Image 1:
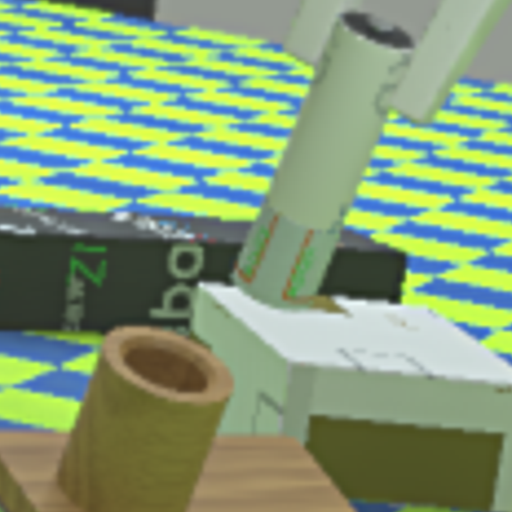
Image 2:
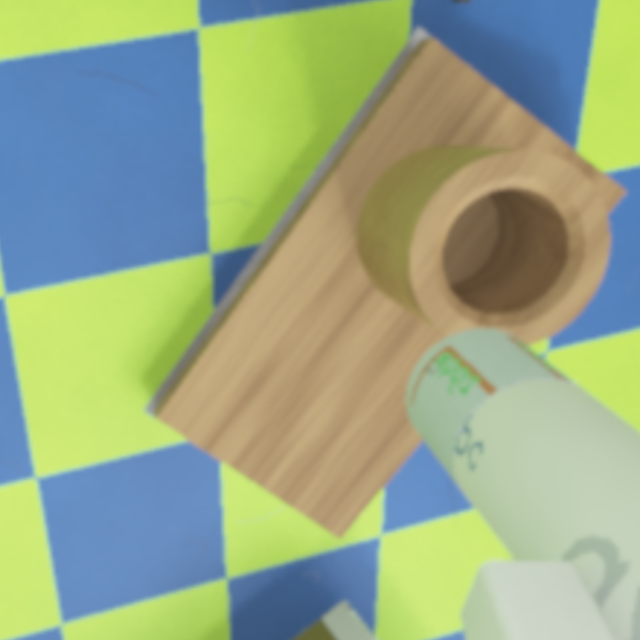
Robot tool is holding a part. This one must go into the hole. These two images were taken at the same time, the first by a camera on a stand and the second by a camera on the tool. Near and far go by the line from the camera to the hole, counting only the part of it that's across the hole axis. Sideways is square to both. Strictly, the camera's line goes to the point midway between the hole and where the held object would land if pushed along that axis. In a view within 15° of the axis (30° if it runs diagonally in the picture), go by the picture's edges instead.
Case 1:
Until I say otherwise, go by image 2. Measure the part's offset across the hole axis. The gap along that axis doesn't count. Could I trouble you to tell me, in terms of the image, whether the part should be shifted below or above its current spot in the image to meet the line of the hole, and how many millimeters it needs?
Above, 15 mm
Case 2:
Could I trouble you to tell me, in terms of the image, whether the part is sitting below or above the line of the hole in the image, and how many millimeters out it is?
Below, 15 mm
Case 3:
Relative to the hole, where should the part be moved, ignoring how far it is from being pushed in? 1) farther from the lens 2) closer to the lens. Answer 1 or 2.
1
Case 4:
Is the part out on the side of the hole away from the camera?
No
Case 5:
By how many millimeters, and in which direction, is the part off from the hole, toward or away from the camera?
2 mm toward the camera
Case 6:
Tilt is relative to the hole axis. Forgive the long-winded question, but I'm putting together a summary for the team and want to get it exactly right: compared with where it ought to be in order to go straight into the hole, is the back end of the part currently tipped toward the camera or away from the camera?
Away
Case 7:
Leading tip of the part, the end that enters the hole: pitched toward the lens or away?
Toward the lens
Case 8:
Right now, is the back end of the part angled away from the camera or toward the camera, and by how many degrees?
Away from the camera, 3 degrees
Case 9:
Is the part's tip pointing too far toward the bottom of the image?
No
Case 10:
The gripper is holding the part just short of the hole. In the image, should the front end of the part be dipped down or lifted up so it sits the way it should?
down
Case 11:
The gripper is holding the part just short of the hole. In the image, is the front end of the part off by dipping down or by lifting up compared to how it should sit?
up
